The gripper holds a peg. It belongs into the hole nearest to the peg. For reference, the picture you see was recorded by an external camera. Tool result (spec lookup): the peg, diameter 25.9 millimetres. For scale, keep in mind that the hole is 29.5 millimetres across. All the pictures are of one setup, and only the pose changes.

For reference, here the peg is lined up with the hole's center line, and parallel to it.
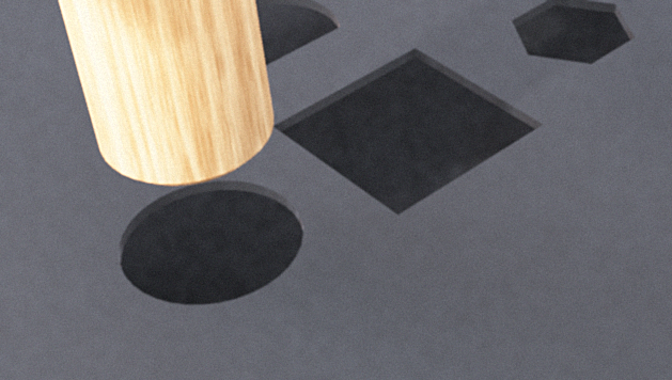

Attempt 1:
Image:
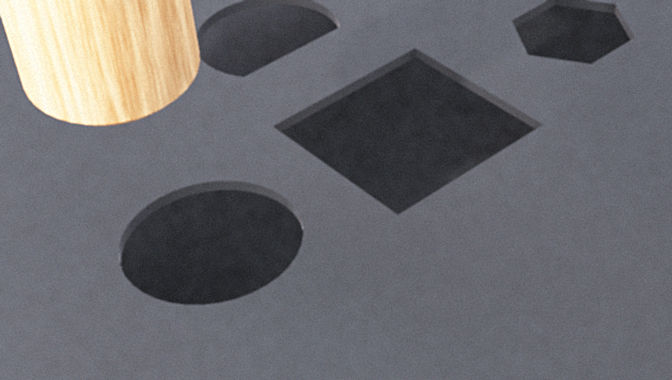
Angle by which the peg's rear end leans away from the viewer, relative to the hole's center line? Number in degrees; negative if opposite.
-5
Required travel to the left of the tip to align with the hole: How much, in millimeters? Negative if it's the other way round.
-8.6
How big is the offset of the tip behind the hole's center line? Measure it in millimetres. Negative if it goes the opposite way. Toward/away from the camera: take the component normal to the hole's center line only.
8.7
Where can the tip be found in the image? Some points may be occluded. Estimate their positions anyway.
(114, 75)
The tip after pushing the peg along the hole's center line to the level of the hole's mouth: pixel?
(150, 217)

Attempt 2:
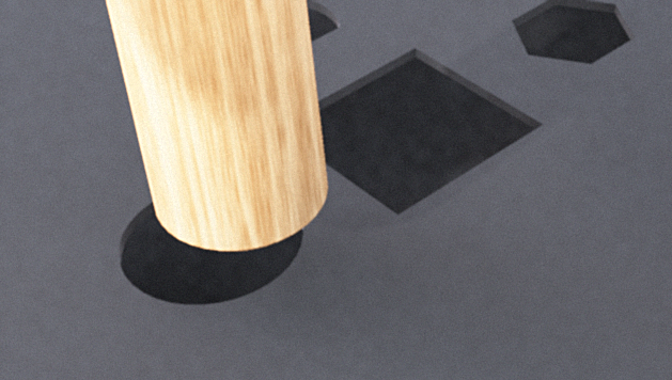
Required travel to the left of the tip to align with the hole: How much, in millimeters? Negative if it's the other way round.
6.0
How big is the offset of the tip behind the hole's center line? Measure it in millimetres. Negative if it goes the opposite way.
-7.0
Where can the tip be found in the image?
(243, 202)
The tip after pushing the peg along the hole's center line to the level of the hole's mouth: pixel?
(254, 261)

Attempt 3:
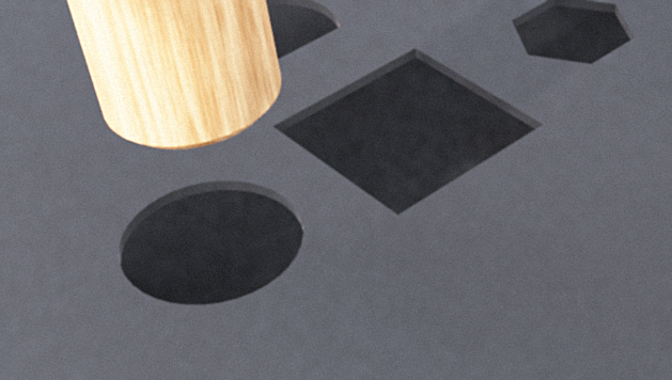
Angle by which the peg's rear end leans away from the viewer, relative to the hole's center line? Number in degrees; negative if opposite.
2
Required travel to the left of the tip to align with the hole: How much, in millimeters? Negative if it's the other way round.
1.9
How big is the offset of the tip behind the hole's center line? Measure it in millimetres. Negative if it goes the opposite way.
-1.3
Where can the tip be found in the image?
(195, 104)
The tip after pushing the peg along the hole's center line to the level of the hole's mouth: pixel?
(224, 242)

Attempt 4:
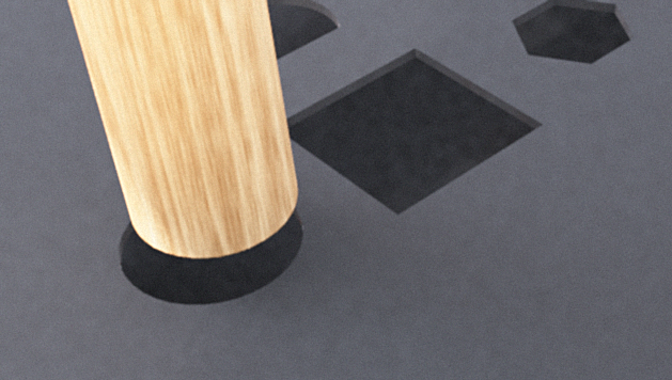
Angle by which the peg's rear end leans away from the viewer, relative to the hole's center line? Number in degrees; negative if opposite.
-1
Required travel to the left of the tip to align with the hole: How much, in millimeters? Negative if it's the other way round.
1.9
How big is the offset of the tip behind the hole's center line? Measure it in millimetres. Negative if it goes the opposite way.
-1.1
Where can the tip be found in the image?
(216, 208)
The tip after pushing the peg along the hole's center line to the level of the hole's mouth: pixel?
(223, 241)

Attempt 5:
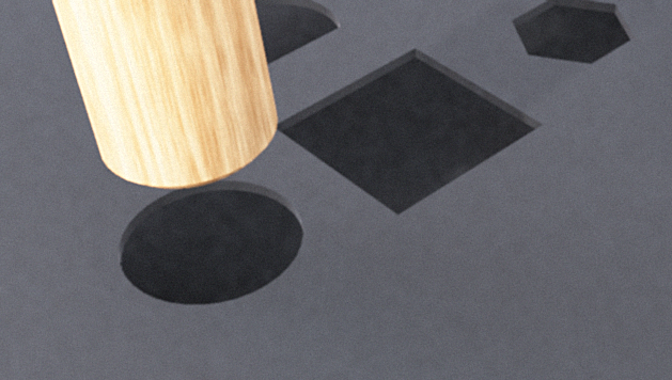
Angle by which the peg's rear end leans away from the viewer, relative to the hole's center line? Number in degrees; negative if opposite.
2
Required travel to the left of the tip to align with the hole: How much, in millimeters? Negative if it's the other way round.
0.3
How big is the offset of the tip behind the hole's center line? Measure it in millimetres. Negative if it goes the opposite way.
-3.9
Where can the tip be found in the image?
(191, 141)
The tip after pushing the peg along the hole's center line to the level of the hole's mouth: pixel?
(216, 255)
